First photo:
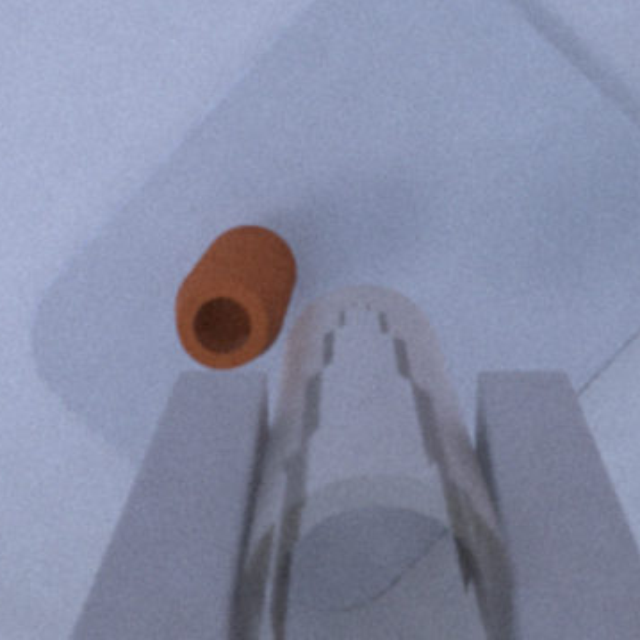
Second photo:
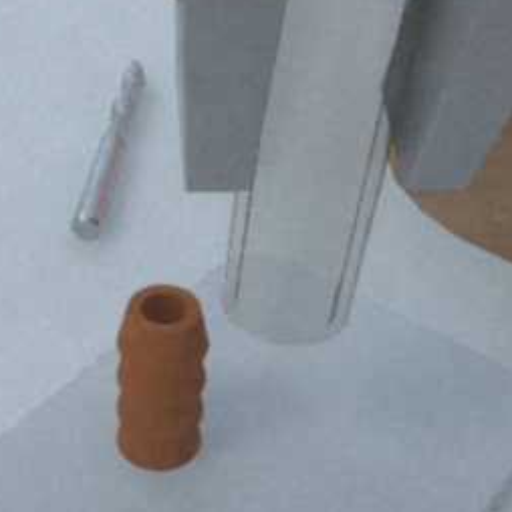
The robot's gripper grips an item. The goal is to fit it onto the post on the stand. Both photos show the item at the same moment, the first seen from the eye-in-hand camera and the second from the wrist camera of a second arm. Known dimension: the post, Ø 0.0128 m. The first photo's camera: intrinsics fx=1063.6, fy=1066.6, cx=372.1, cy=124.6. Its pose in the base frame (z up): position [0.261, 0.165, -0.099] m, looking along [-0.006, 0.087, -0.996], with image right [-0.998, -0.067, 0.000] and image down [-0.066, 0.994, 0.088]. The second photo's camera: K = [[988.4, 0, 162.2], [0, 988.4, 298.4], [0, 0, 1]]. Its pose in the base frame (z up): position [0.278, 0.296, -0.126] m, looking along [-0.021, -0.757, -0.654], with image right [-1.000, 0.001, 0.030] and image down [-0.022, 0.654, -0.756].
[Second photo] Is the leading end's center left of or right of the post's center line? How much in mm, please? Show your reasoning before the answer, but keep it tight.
Leading end at (284, 302), post at (164, 308)
Gap along the axis ≈ 3.1 mm
Pushed straight on, it lands at (282, 320)
Its miss has a component of 118.7 px right
Scale that way ≈ 7.58 px/mm
Offset = 118.7 / 7.58 = 15.7 mm
Final answer: 15.7 mm right

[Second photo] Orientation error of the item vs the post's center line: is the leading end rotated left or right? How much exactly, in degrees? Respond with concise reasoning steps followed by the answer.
Leading end at (284, 302)
30 mm back along its center line: (323, 96)
If it were straight, that would be at (315, 96)
The difference has a component of 7.8 px right
At about 9.17 px/mm, that's 7.8 / 9.17 = 0.9 mm
Its rear end leans asin(0.9 / 30) = 2° that way, so its leading end points left
Final answer: 2° left

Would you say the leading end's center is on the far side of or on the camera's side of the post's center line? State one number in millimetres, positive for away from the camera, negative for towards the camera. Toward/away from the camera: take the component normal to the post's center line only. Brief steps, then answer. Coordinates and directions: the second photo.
The second photo: leading end at (284, 302), post at (164, 308)
The first photo: leading end at (362, 361), post at (222, 325)
Let g be the gap along the axis, d the offset away from the second photo's camera, and s the offset to the right in the second photo
s ≈ 15.7 mm
In the second photo it looks 1.4 mm out along the axis: 0.75 g + 0.66 d - 0.05 s = 1.4
In the first photo it looks -3.2 mm out along the axis: 0.3 g - 0.91 d - 0.28 s = -3.2
Solving: g = 3.2 mm, d = -0.3 mm
Final answer: -0.3

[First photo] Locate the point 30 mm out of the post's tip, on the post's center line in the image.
(169, 427)

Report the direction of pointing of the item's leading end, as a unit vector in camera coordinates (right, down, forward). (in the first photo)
[-0.03, -0.09, 1.00]

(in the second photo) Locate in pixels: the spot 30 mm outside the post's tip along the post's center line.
(172, 109)

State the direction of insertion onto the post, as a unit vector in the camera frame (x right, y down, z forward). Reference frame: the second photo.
[-0.03, 0.76, 0.65]

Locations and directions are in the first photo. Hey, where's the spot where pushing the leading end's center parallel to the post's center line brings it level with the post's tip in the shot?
(363, 352)

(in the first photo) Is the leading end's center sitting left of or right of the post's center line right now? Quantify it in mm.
15.6 mm right

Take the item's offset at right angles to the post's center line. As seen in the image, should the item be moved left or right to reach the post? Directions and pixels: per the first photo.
Left
